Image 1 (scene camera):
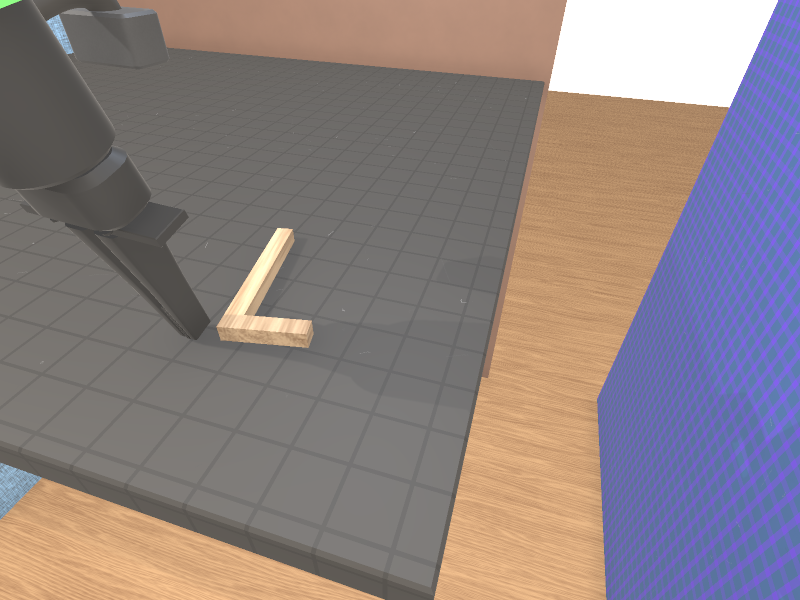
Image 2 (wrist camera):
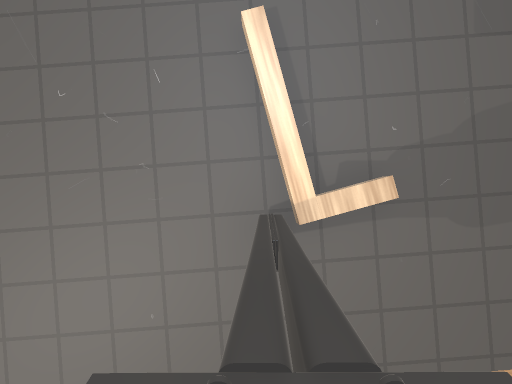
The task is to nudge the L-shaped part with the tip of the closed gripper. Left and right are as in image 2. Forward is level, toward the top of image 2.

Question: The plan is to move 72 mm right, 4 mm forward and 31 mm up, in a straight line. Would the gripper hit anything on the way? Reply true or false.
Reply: true

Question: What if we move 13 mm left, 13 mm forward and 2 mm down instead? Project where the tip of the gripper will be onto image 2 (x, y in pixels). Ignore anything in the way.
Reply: (250, 206)

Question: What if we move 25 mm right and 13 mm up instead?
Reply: (315, 229)

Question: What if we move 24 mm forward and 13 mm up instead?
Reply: (271, 187)
